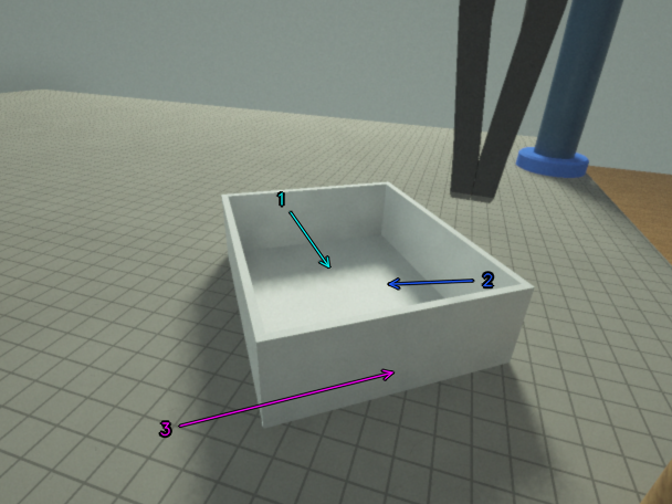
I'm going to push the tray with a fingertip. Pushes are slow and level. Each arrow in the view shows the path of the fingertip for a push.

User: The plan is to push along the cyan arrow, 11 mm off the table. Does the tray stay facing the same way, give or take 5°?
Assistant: Yes

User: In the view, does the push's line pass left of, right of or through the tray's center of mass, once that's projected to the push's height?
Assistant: Through it

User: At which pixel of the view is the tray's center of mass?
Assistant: [344, 277]

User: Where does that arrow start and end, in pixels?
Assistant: From [290, 212] to [328, 266]
